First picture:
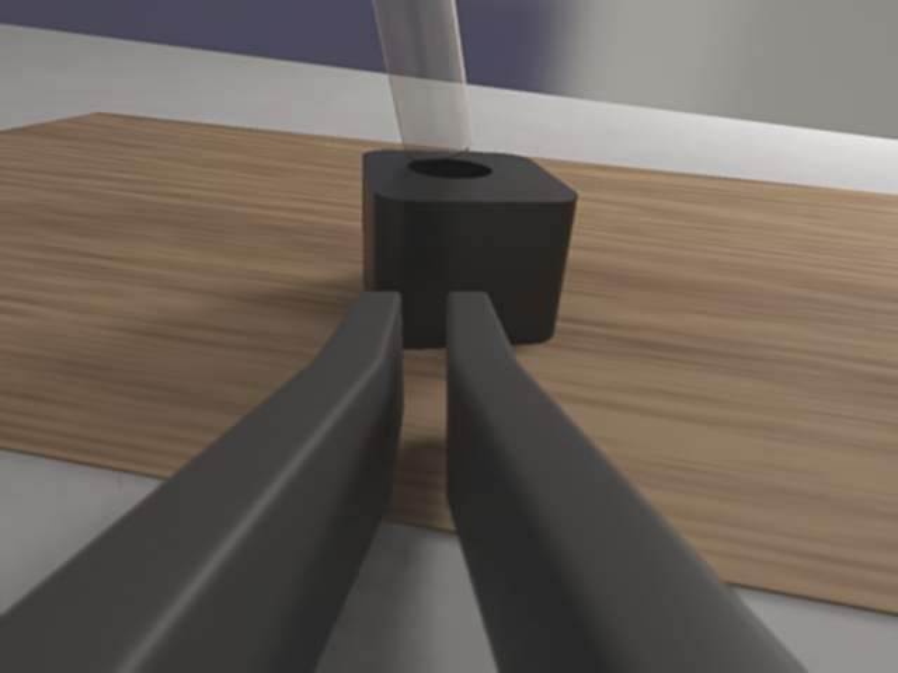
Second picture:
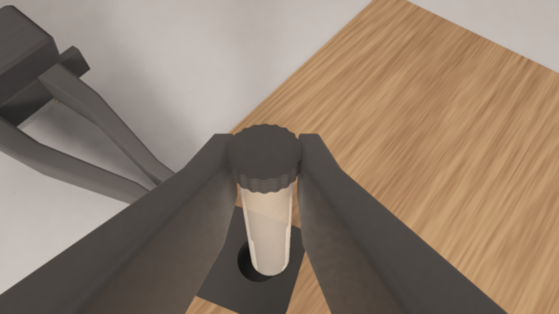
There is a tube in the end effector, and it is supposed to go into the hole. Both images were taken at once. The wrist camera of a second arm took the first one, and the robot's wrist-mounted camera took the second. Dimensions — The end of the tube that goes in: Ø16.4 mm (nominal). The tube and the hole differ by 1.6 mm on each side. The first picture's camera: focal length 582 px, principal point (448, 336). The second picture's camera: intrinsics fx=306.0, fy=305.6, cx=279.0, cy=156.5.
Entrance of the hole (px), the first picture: (450, 168)
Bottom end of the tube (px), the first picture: (439, 150)
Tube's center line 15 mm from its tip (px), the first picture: (427, 82)
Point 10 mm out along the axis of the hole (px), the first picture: (453, 122)
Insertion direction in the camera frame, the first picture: [-0.07, 0.87, 0.48]
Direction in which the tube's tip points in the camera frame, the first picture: [0.16, 0.80, 0.57]
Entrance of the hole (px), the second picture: (259, 258)
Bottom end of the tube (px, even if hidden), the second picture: (270, 257)
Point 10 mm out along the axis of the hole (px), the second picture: (257, 255)
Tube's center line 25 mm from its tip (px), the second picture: (268, 230)
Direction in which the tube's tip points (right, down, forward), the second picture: [0.00, 0.66, 0.75]
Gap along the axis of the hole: 2.9 mm
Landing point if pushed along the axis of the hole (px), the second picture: (270, 258)
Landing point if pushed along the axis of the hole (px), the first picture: (438, 162)

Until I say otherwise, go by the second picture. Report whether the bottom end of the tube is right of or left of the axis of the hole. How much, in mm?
5.2 mm right

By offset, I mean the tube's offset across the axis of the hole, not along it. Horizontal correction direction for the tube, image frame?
left

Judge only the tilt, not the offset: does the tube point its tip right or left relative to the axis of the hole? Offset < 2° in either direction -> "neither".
neither

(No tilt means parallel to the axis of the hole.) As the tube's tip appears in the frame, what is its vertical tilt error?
Tip tilted down
